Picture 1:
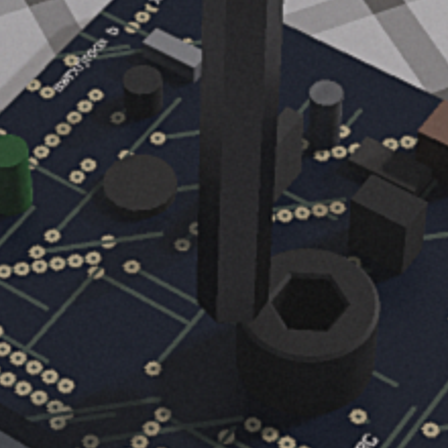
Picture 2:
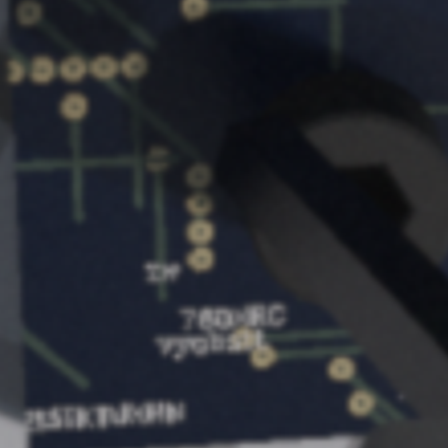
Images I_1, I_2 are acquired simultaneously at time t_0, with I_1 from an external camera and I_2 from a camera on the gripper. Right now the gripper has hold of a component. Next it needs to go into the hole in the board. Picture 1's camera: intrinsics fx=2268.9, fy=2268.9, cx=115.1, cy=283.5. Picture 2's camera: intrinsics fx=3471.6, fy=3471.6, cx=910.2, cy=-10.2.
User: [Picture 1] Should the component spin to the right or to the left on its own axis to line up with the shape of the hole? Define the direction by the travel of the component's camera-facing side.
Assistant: left

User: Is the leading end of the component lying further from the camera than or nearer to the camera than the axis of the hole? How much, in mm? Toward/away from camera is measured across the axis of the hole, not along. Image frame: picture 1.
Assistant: 2.5 mm nearer

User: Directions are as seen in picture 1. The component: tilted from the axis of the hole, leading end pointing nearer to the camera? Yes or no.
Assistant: yes

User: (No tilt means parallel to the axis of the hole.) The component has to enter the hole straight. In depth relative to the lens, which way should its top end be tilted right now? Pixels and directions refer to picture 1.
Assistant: Toward the lens

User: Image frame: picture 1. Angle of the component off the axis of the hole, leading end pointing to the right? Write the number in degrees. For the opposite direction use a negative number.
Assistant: -1

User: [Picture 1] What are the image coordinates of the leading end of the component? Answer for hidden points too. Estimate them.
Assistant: (232, 304)

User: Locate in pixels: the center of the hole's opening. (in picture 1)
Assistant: (308, 301)

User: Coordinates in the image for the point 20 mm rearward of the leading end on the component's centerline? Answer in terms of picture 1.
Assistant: (238, 135)

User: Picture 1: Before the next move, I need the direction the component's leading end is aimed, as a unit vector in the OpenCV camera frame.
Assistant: [0.01, 0.74, 0.67]

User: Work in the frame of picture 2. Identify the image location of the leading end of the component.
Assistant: (262, 161)

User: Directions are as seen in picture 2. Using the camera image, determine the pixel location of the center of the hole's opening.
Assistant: (354, 213)

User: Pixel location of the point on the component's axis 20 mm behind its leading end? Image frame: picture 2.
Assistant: (339, 243)

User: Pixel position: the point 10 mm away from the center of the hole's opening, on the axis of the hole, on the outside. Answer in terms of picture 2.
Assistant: (368, 269)

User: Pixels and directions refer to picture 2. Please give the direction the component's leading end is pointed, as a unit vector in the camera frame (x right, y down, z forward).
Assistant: [-0.39, -0.19, 0.90]

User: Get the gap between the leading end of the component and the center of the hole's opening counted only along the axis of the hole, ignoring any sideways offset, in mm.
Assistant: 2.5

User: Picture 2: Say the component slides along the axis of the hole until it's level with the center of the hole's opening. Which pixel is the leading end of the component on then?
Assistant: (259, 148)

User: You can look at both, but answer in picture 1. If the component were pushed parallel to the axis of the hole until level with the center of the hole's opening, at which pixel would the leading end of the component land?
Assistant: (232, 320)

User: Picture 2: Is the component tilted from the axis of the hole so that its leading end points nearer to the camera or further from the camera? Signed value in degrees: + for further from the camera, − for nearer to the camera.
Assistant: 3

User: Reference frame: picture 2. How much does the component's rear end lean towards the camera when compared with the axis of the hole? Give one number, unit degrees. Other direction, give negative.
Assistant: 3
